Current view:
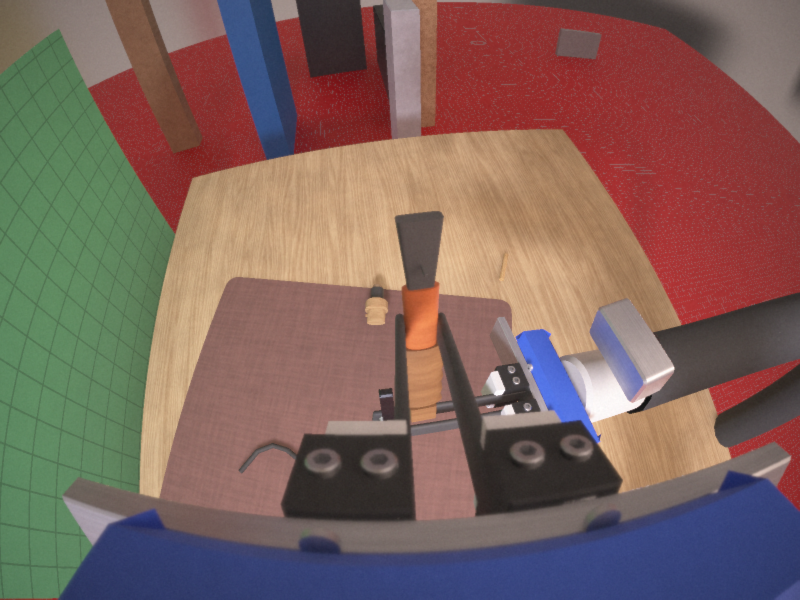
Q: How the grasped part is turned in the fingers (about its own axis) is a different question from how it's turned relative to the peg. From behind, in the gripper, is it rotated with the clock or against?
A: against
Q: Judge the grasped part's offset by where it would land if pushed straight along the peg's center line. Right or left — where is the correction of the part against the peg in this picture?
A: Left
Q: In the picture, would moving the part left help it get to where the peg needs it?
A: Yes
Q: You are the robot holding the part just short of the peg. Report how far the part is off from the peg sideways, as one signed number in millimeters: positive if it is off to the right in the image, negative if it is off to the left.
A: +15.8 mm
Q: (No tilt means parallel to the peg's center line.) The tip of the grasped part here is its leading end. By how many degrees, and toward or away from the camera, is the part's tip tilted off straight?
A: 8 degrees, toward the camera.
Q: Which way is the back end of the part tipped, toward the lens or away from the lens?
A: Away from the lens
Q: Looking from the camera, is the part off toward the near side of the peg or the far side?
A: Near side
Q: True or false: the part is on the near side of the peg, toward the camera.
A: True
